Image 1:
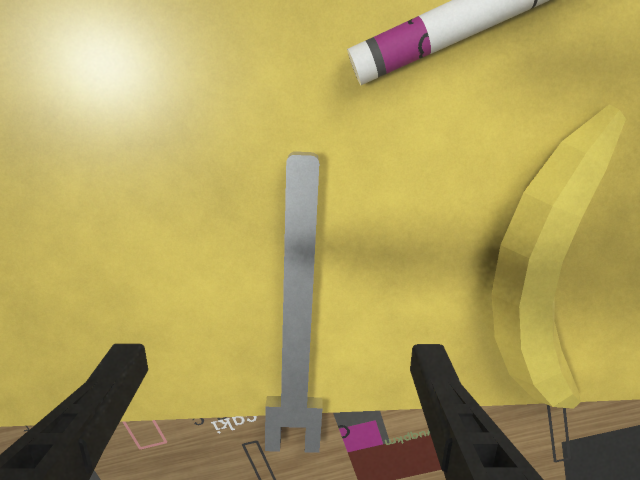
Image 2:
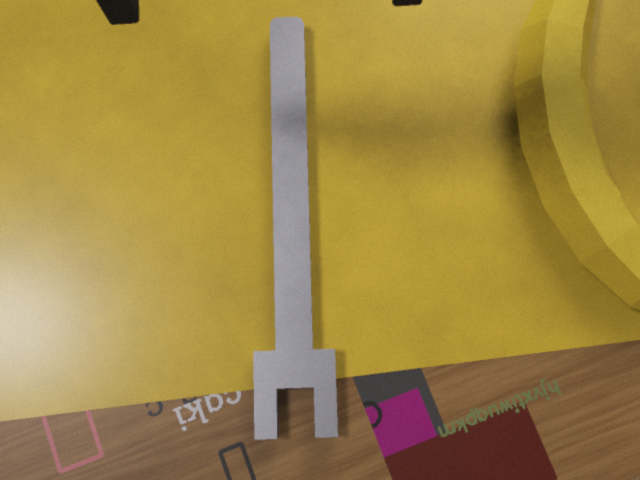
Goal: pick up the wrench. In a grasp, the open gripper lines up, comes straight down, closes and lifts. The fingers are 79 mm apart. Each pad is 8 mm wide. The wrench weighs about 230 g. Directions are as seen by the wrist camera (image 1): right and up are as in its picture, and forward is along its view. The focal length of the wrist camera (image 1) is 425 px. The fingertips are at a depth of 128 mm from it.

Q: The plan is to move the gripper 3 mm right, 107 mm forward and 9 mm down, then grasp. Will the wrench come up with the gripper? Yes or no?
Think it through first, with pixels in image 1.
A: Open fingertips: [231, 319] and [374, 320]
Their height above the table: 5 mm
Way in: clear.
The fingers overlap it by 4 mm from their tips.
Width at the pads: 15 mm
Once gripped, the pads press on it head-on.
Weight: about 230 g
Center of mass: [296, 334], 10 mm horizontally from the middle of where it's gripped
The pads can hold that.
Answer: Yes

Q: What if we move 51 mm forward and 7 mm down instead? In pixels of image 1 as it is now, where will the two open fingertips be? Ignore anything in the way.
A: [196, 341] and [384, 341]

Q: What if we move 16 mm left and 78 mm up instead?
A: [92, 94] and [356, 97]

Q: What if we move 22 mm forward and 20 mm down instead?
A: [172, 396] and [397, 396]

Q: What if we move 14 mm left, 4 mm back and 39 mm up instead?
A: [91, 228] and [364, 229]
